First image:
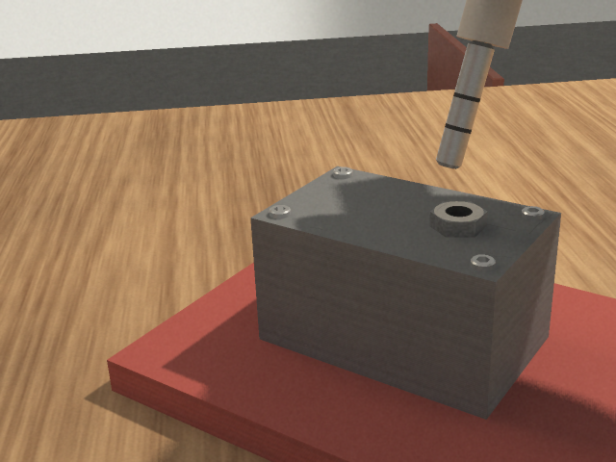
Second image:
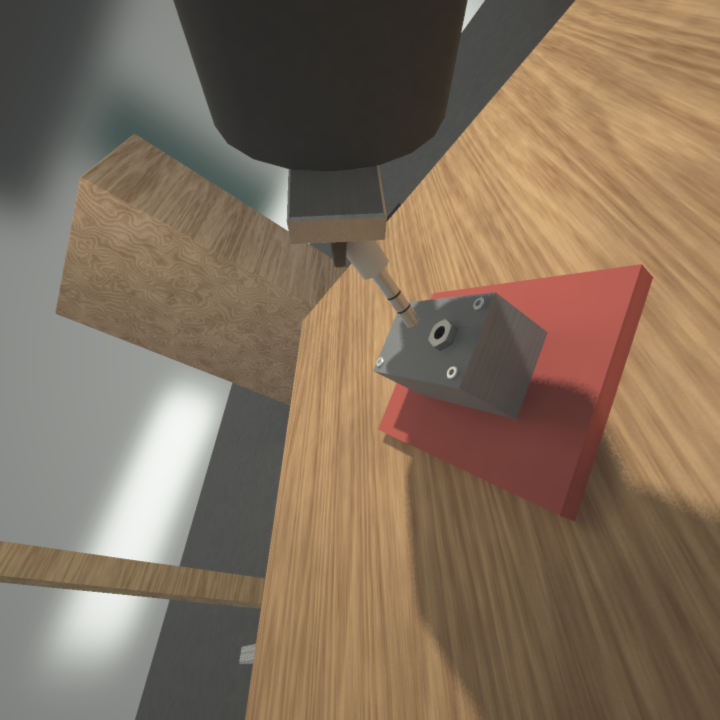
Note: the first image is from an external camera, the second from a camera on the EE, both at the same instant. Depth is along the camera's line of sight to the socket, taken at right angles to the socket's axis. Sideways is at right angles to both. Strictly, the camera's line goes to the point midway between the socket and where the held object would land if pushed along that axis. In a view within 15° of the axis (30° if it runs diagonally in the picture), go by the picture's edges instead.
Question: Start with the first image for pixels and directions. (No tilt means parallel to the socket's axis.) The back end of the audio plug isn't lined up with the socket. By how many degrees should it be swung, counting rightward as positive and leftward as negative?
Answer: -13°

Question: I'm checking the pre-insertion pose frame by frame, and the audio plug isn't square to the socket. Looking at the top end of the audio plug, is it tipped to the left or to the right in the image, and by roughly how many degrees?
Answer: To the right, about 13°

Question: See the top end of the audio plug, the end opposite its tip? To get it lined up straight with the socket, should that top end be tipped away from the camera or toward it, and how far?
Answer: Toward the camera, 15 degrees.

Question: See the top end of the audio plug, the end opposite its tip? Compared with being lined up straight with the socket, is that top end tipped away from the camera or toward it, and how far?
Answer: Away from the camera, 15 degrees.
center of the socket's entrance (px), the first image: (458, 211)
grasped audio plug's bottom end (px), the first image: (447, 166)
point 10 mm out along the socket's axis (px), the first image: (460, 173)
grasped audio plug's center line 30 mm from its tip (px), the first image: (482, 42)
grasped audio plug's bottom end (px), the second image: (414, 324)
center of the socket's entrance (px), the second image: (439, 332)
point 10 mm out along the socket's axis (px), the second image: (423, 322)
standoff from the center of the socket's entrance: 0.0119 m
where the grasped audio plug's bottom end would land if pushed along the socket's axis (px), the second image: (434, 336)
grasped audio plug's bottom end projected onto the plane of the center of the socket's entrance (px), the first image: (445, 211)

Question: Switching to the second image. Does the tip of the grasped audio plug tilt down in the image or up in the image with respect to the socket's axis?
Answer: down

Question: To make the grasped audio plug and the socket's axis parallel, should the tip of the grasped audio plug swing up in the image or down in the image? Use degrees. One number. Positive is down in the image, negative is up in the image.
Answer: -20
